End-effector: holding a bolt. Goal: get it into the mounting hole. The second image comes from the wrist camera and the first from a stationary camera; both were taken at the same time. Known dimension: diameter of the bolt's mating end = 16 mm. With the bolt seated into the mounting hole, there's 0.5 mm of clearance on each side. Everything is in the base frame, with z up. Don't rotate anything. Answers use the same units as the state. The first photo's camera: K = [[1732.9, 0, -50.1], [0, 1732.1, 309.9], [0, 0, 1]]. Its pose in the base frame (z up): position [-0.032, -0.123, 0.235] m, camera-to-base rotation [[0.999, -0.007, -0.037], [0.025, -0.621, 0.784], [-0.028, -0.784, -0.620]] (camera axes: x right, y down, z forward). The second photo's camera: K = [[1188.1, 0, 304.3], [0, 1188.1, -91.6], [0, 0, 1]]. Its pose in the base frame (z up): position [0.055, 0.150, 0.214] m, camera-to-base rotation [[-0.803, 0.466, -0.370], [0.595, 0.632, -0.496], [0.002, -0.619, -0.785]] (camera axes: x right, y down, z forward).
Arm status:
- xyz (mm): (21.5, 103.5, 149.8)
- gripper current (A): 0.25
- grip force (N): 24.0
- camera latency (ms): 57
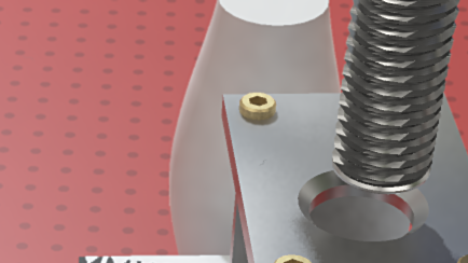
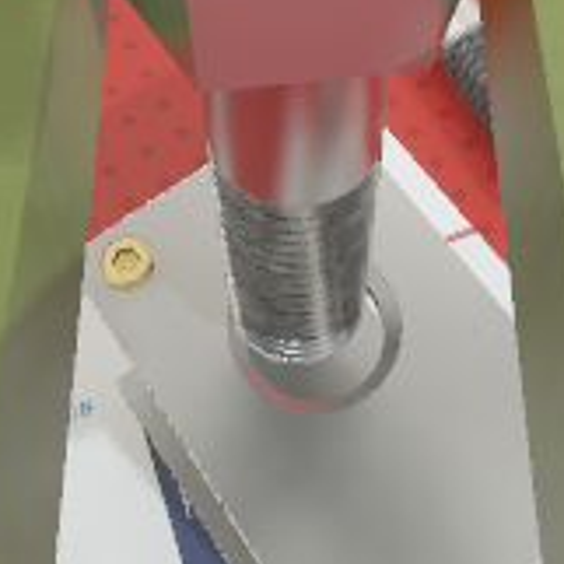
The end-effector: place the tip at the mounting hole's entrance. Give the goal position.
(19.9, 104.9, 142.0)
